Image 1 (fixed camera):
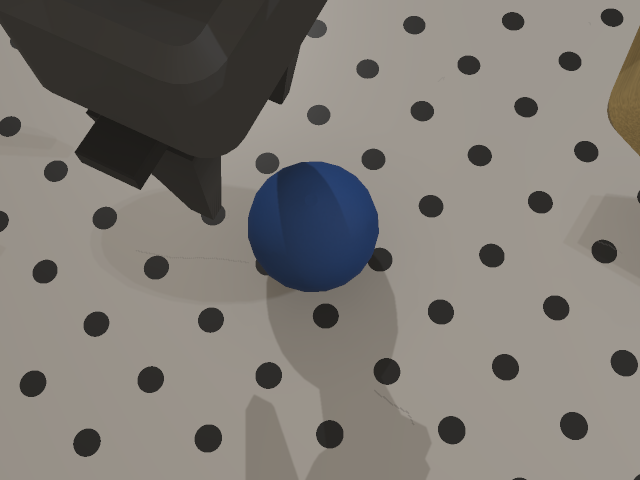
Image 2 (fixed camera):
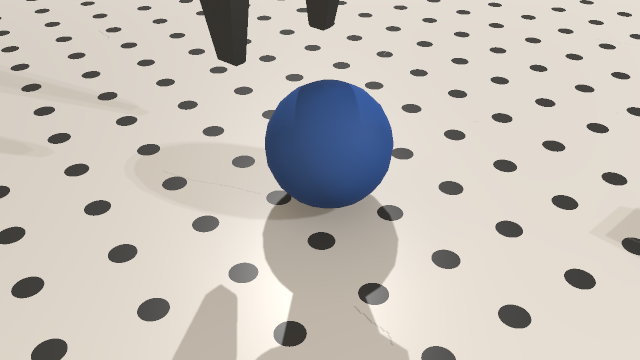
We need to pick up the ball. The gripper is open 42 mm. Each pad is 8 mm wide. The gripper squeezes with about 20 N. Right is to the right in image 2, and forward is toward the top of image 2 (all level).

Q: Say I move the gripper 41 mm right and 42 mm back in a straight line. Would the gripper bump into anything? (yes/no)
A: no
